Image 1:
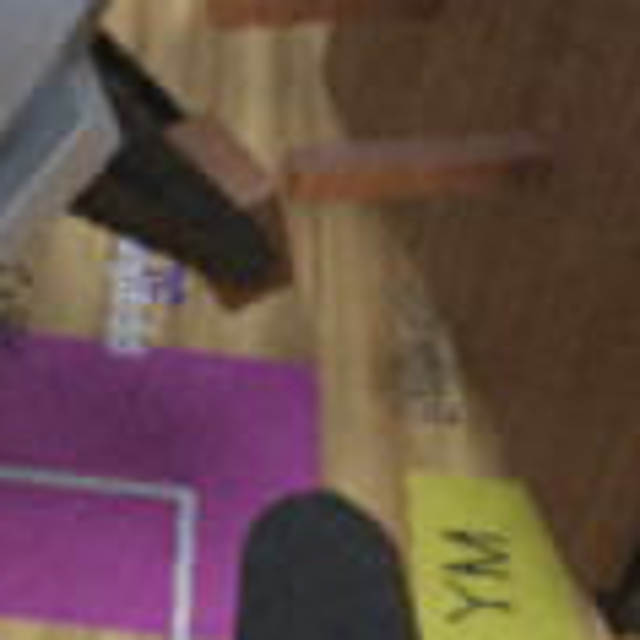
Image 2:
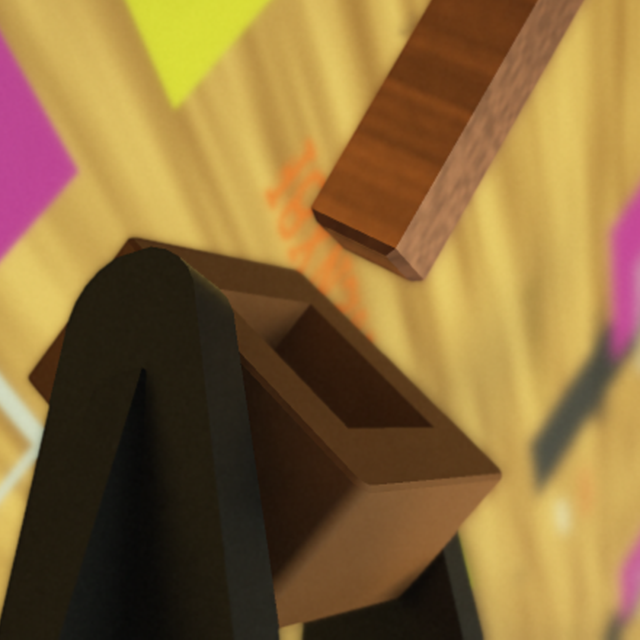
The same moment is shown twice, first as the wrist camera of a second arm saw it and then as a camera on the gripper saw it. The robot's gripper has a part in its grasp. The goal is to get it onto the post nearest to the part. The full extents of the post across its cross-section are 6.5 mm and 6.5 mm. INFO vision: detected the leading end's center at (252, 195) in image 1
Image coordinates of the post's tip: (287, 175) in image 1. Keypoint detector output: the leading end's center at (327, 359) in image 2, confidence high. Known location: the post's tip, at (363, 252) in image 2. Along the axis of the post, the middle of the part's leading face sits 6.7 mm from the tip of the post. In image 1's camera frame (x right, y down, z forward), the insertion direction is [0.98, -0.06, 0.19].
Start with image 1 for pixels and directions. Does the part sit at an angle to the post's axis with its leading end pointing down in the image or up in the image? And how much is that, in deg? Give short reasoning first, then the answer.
Leading end at (252, 195)
10 mm back along its center line: (197, 222)
If it were straight, that would be at (191, 199)
The difference has a component of 23.5 px down in the image
At about 6.39 px/mm, that's 23.5 / 6.39 = 3.7 mm
Its tail end leans asin(3.7 / 10) = 22° that way, so its leading end points up in the image
Answer: up, 22°

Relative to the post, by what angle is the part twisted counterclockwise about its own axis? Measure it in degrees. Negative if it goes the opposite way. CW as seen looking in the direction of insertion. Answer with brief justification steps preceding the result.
Across its leading end, its midline runs from (218, 155) to (289, 237)
Matched to the post, that would run from (218, 156) to (289, 236)
So it's rolled about 1° clockwise
Answer: -1

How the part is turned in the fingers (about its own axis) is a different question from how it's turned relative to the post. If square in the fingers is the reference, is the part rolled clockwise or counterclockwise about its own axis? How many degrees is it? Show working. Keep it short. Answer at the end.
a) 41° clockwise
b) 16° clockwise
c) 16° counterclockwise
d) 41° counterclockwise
Across its leading end, its midline runs from (218, 155) to (289, 237)
Square in the fingers, that would run from (222, 170) to (285, 222)
So it's rolled about 16° clockwise
Answer: b

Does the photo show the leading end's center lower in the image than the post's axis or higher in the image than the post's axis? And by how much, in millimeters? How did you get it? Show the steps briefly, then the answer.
Leading end at (252, 195), post at (287, 175)
Gap along the axis ≈ 6.7 mm
Pushed straight on, it lands at (293, 193)
Its miss has a component of 17.4 px down in the image
Scale that way ≈ 6.29 px/mm
Offset = 17.4 / 6.29 = 2.8 mm
Answer: lower, 2.8 mm

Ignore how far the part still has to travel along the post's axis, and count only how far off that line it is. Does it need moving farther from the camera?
Yes.

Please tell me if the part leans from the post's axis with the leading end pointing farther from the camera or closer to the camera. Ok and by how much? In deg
farther, 1°

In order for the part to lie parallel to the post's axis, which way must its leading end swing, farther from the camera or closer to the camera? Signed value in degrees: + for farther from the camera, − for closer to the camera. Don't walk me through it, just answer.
-1
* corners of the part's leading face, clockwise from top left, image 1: (209, 104), (281, 186), (296, 286), (227, 204)
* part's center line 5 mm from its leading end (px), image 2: (281, 416)
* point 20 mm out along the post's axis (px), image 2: (202, 532)
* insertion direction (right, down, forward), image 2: [0.50, -0.86, 0.09]
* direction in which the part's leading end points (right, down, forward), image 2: [0.59, -0.76, -0.26]
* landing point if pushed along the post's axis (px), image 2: (378, 270)

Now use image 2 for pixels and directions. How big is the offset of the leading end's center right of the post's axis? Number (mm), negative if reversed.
1.4

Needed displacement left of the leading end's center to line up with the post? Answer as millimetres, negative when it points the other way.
1.4

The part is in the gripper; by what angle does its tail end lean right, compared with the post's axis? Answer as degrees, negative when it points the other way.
-8

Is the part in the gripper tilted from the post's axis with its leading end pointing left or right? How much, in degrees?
right, 8°

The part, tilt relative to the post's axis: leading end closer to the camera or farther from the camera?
closer

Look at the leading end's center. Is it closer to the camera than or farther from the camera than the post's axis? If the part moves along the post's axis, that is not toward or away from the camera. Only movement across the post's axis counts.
farther

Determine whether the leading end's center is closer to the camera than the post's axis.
no
